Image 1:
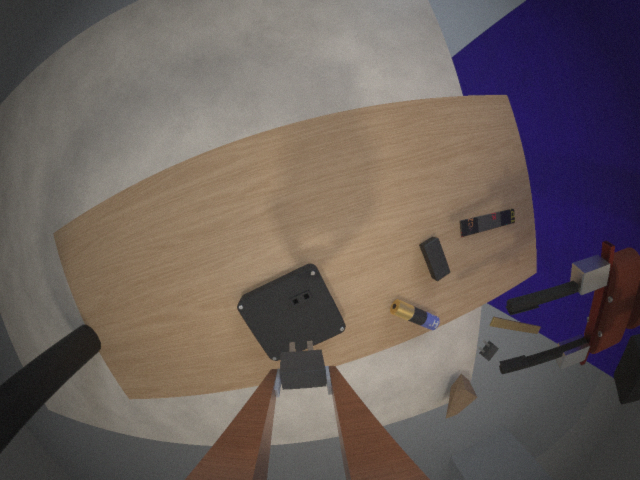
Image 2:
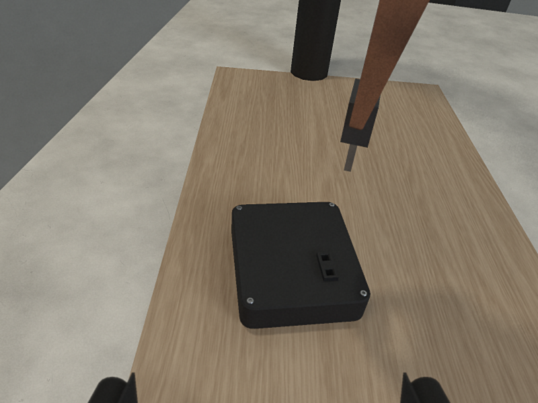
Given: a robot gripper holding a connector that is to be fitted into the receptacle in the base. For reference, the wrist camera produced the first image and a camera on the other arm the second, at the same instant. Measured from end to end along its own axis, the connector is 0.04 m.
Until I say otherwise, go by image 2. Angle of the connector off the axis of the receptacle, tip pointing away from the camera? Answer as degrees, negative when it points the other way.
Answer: 0

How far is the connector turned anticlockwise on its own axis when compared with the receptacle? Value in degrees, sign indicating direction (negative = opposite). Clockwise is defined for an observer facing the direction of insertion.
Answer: -23

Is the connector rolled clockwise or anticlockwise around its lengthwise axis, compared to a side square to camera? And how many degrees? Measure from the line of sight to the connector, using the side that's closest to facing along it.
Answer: Anticlockwise, 1 degree
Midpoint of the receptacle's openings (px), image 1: (300, 299)
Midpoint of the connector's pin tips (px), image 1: (301, 343)
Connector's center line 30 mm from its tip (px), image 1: (302, 369)
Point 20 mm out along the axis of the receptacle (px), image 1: (301, 307)
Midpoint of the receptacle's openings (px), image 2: (327, 264)
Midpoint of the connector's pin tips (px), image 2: (349, 162)
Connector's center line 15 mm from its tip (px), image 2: (355, 138)
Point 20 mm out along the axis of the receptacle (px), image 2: (333, 242)
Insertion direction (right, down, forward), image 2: [-0.07, 0.75, 0.66]
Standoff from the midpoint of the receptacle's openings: 77.8 mm
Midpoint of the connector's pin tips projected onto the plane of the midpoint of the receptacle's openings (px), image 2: (324, 260)
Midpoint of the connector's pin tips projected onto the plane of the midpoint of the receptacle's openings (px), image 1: (298, 301)
